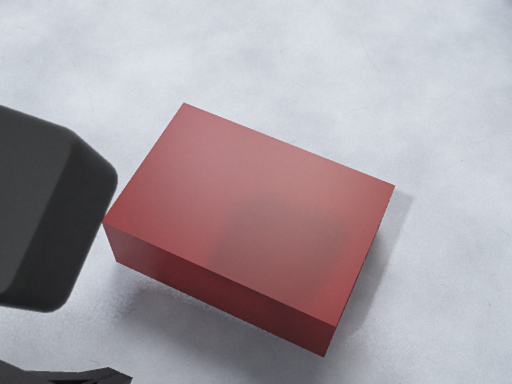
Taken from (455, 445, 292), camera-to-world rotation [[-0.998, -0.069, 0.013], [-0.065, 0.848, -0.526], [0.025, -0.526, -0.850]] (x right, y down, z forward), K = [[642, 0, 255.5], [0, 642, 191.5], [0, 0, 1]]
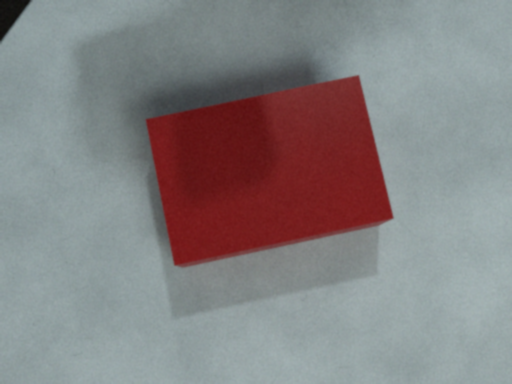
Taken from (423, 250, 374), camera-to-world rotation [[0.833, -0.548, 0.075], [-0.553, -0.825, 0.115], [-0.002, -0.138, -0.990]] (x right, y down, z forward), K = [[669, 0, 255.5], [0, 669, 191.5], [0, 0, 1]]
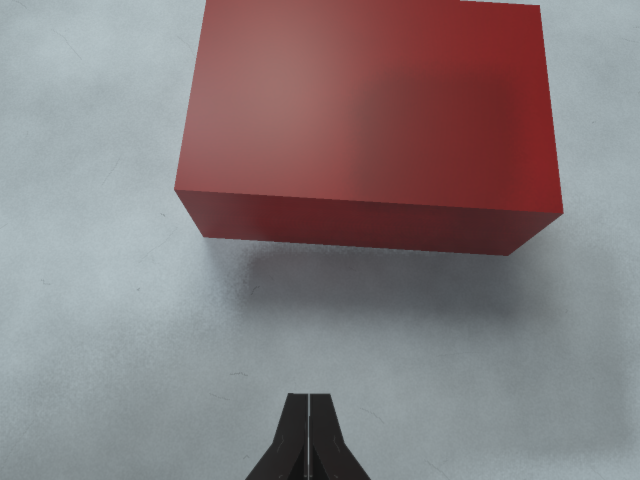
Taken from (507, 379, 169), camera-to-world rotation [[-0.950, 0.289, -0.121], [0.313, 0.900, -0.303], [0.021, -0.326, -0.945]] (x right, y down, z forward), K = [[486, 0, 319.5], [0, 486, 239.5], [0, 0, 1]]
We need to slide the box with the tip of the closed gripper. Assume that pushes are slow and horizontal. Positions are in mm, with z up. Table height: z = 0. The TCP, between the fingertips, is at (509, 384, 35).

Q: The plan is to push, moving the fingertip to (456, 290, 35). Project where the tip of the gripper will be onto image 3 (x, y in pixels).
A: (374, 86)

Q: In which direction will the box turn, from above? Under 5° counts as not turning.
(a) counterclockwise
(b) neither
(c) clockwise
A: b
